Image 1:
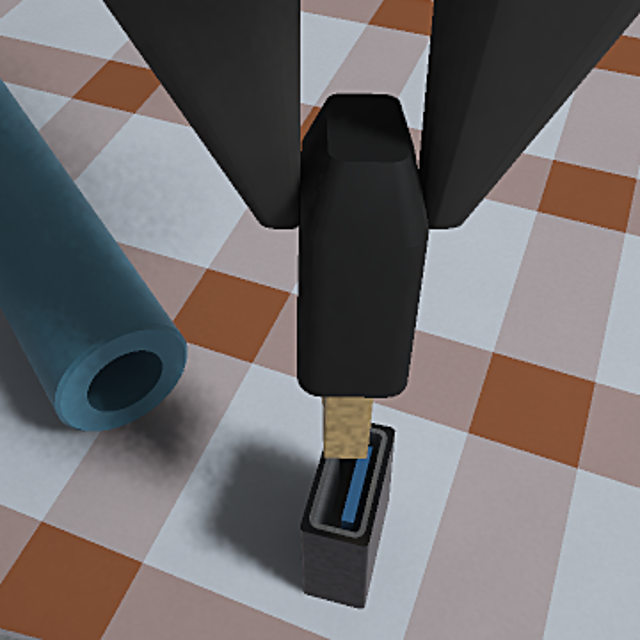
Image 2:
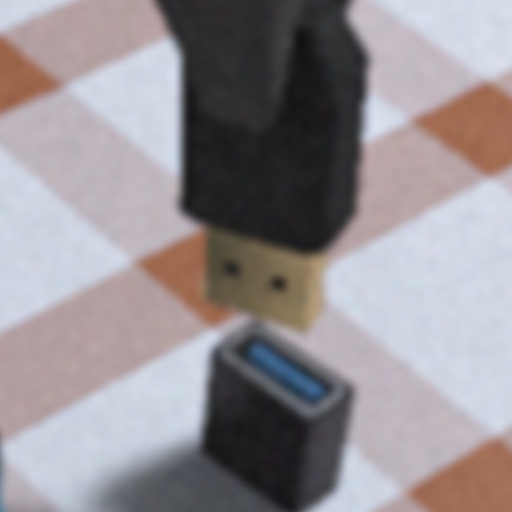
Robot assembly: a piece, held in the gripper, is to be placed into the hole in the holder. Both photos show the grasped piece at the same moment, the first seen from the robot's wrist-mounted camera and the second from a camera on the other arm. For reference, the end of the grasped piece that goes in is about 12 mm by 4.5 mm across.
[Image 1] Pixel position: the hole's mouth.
(349, 476)
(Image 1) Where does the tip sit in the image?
(343, 413)
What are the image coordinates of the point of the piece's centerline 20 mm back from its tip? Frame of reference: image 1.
(353, 275)
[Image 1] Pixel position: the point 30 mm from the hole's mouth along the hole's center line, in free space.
(354, 300)
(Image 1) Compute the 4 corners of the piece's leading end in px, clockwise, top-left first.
(321, 370), (361, 371), (367, 460), (323, 459)
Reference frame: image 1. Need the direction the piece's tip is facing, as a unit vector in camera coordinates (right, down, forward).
[-0.02, 0.78, 0.62]
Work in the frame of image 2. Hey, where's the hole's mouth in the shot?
(282, 369)
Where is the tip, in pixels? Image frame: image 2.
(262, 307)
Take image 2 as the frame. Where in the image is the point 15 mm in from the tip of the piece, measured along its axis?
(268, 189)
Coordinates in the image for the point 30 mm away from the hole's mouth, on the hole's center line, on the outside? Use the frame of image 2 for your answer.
(315, 149)
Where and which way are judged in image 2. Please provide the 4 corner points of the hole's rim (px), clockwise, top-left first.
(223, 350), (254, 328), (342, 388), (311, 411)
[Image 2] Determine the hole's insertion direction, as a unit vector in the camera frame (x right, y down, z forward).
[-0.03, 0.68, 0.73]
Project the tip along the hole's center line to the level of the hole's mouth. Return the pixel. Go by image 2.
(255, 363)
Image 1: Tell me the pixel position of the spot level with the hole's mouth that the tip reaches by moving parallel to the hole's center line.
(342, 454)
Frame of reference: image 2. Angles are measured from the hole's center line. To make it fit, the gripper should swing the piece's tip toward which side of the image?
Left
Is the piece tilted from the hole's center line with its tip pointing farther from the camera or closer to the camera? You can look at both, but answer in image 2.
closer
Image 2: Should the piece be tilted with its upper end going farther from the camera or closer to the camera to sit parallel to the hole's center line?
closer
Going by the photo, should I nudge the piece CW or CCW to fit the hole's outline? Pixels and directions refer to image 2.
Nudge it 16° CW.
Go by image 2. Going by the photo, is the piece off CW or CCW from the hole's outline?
It's off 16° CCW.
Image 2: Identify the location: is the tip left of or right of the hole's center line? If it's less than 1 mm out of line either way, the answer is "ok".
left
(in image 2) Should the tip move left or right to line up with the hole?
right
